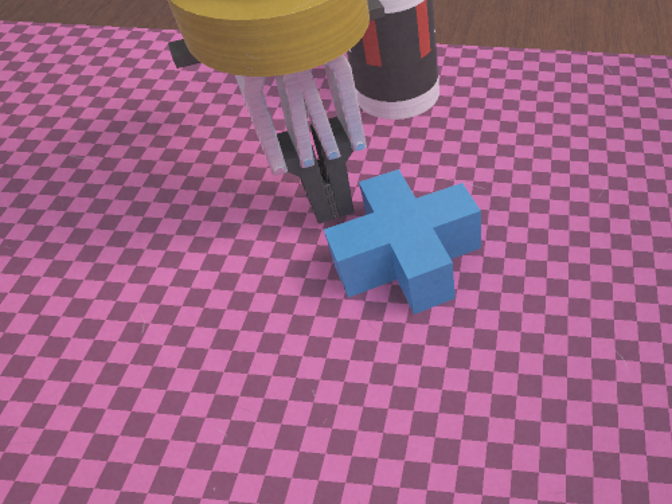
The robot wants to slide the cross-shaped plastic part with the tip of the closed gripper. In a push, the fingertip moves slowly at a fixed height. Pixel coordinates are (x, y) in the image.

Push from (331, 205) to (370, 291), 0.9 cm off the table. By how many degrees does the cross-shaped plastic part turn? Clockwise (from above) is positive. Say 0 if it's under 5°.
-40
